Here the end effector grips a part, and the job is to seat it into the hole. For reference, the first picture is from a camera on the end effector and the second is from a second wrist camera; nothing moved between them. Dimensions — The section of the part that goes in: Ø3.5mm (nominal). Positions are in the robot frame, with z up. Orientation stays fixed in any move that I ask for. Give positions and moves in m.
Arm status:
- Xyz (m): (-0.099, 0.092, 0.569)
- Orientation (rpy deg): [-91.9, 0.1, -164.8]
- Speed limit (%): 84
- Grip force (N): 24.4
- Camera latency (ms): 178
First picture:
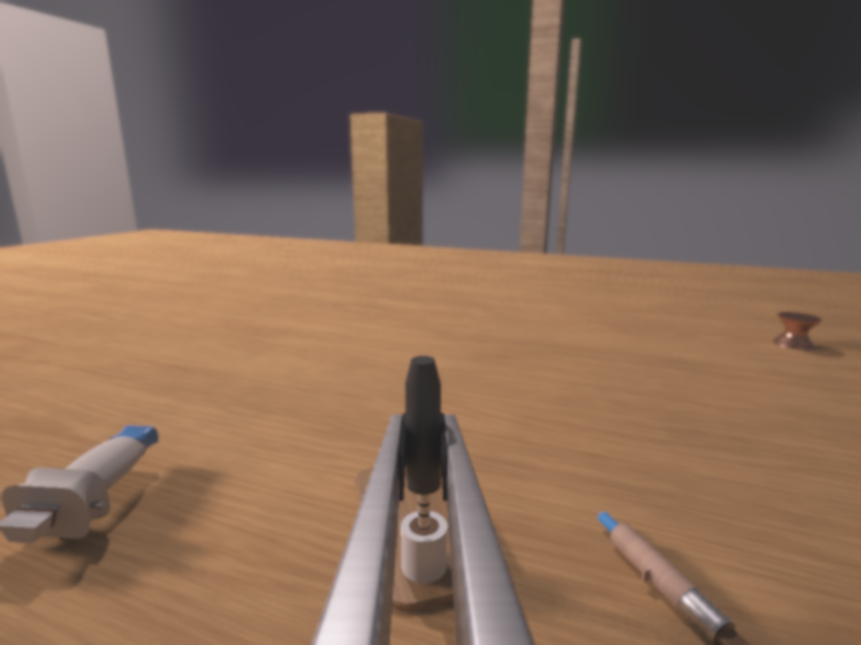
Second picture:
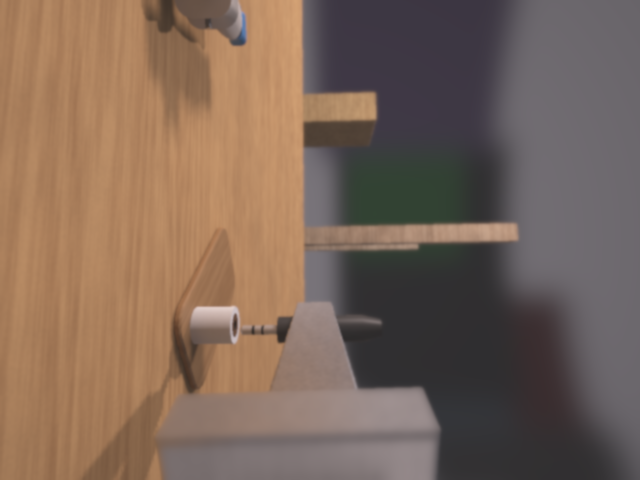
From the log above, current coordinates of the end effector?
(-0.099, 0.092, 0.569)
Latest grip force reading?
24.4 N
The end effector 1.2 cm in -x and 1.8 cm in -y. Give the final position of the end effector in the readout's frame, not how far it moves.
(-0.111, 0.074, 0.569)
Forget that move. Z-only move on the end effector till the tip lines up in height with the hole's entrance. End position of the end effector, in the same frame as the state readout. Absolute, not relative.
(-0.099, 0.092, 0.566)
